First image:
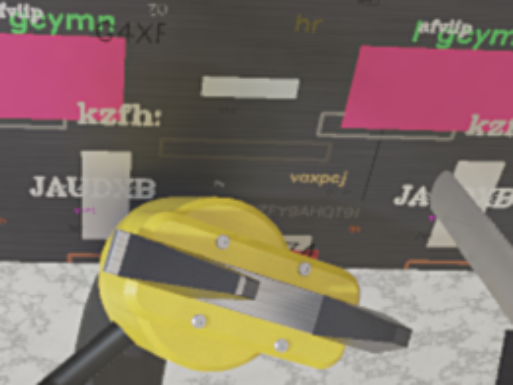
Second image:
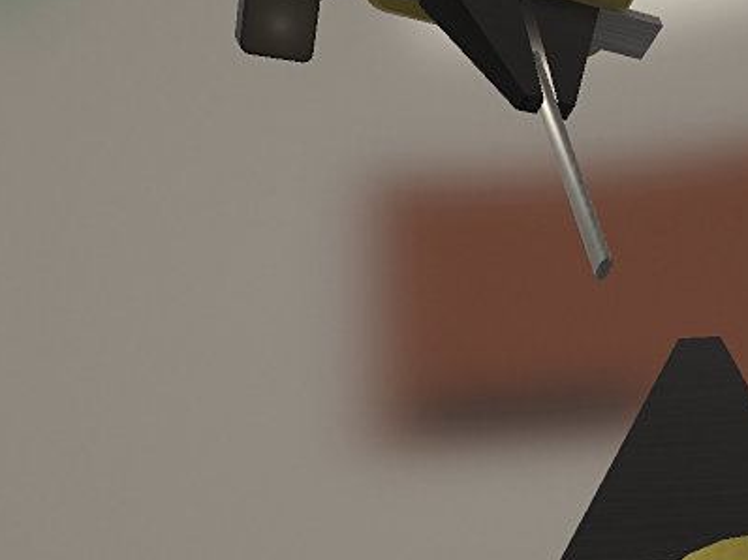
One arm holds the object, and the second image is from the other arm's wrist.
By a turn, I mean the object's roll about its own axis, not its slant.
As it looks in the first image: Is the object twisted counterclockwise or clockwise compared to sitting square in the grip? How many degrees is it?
13° clockwise
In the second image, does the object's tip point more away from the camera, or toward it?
toward
